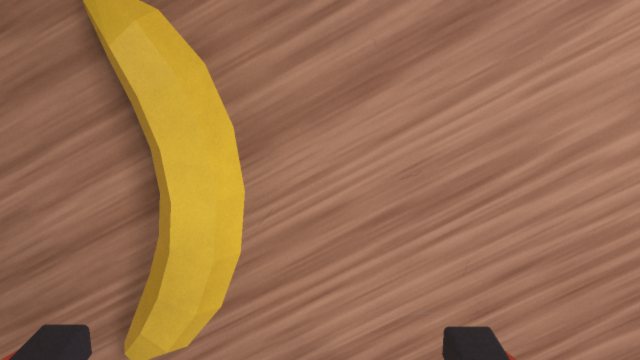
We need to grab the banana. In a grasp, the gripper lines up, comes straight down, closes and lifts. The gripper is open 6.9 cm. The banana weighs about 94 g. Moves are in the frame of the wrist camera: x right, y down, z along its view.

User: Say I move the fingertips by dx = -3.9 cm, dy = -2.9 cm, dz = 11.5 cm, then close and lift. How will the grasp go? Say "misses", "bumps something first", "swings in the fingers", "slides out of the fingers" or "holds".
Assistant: holds

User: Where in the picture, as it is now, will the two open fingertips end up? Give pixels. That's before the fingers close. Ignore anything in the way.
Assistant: (118, 184) and (284, 185)

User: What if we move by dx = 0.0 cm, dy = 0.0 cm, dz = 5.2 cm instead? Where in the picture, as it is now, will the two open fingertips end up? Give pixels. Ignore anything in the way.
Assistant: (167, 287) and (401, 288)

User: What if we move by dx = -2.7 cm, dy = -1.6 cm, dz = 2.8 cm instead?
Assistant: (30, 242) and (306, 244)
